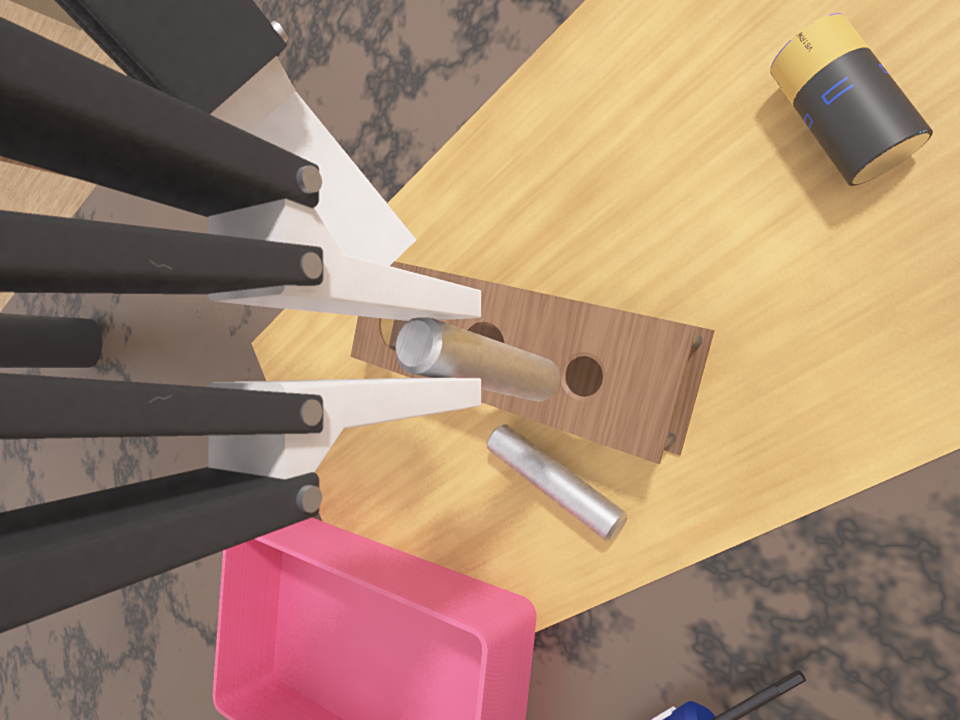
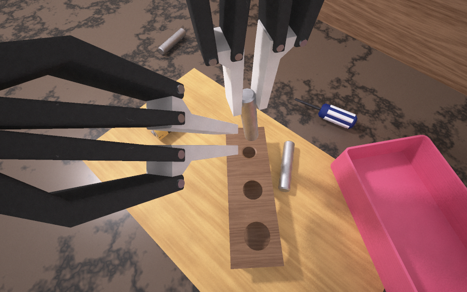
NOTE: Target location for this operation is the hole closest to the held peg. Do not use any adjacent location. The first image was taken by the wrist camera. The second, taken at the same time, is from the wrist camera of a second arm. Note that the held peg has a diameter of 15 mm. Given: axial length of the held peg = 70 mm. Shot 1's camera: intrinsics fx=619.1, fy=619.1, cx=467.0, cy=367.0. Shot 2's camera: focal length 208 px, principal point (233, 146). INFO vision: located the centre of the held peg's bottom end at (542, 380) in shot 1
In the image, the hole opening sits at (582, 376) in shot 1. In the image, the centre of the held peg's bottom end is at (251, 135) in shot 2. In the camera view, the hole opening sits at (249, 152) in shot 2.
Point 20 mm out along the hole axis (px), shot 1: (560, 377)
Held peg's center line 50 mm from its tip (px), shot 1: (458, 356)
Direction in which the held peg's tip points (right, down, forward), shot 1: [0.56, 0.15, 0.81]
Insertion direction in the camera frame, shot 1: [0.56, 0.00, 0.83]
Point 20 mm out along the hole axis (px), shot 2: (250, 144)
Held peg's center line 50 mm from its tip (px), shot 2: (248, 108)
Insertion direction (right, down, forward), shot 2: [0.00, 0.48, 0.88]
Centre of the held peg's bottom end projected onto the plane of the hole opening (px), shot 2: (249, 151)
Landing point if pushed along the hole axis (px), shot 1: (585, 378)
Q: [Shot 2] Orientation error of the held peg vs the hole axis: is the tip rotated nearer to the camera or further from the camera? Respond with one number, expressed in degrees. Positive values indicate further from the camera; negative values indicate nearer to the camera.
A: 4
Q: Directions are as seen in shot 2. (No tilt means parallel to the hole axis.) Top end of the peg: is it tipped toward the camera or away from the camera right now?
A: toward
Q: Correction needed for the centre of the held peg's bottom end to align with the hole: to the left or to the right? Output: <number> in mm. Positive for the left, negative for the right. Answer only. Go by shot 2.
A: 0.2
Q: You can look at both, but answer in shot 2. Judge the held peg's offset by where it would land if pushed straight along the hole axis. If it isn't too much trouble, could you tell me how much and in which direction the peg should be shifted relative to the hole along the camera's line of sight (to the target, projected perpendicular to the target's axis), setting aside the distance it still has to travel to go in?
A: 1.3 mm toward the camera
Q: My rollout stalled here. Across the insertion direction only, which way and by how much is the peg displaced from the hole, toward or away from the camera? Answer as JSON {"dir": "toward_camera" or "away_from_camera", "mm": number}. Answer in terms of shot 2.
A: {"dir": "away_from_camera", "mm": 1.3}
